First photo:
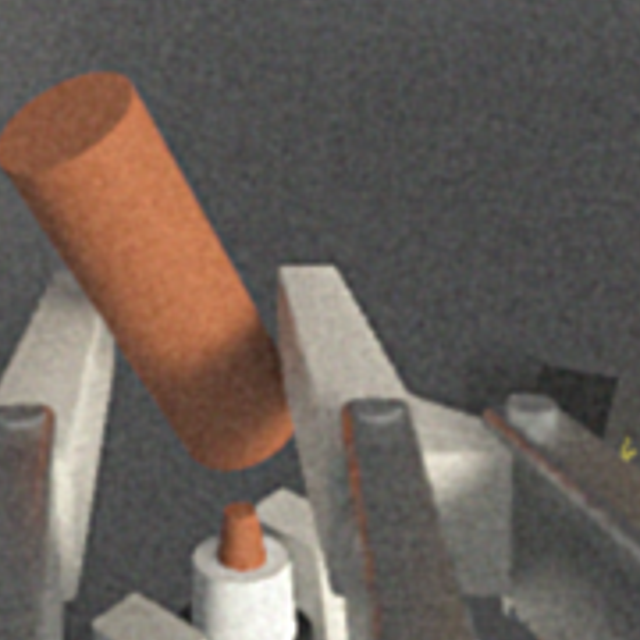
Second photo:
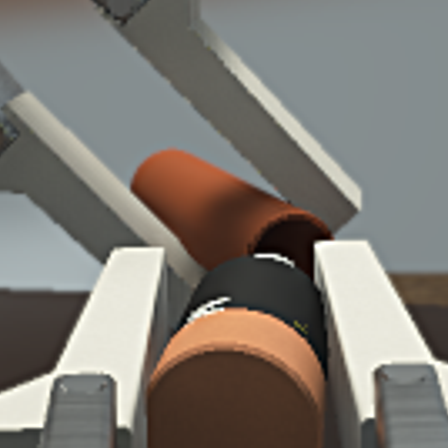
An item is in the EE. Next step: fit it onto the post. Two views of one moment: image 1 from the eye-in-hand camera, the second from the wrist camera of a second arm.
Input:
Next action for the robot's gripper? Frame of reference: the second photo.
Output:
Tilt the item's tail end 31 degrees to the right and 9 degrees nearer to the camera, pivoting on its leading end. Move the item 2.7 mm to the left and 0.9 mm nearer to the camera. Then push it straight on.
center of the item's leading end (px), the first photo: [242, 416]
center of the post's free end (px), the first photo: [240, 510]
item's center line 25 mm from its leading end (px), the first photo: [172, 301]
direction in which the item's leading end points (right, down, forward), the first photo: [0.42, 0.76, 0.49]
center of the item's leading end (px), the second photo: [291, 264]
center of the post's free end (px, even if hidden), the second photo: [270, 280]
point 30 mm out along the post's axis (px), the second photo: [284, 227]
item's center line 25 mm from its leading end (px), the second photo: [230, 227]
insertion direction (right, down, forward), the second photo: [-0.13, 0.16, -0.98]
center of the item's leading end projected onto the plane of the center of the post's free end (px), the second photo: [285, 290]
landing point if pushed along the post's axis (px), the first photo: [243, 500]
